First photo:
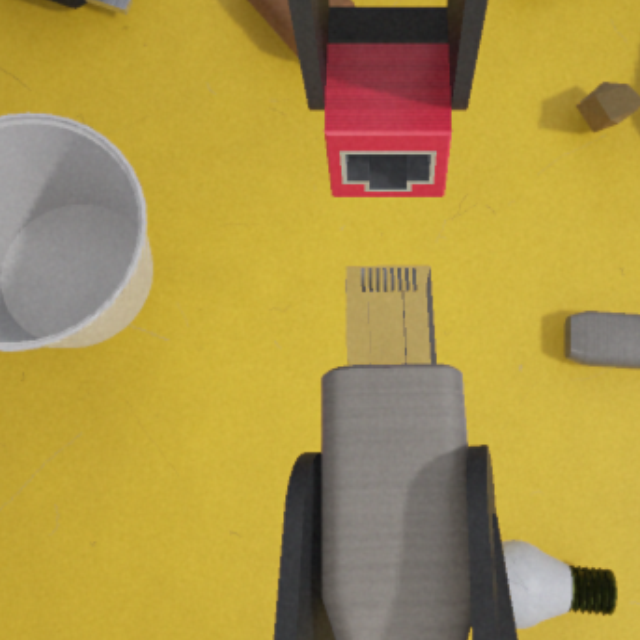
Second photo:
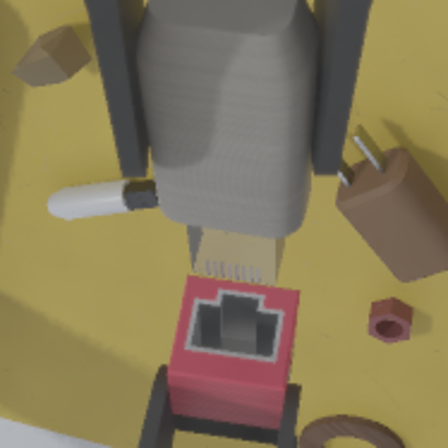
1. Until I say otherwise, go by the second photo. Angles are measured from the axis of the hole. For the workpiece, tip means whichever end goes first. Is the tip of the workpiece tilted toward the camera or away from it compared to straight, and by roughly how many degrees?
Toward the camera, 2°
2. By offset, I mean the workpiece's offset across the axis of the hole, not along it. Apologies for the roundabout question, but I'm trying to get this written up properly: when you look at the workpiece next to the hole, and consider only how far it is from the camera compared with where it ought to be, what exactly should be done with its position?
Move it closer to the camera
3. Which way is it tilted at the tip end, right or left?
right
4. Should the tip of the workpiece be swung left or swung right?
It should be swung left.
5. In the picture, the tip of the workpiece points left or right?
right
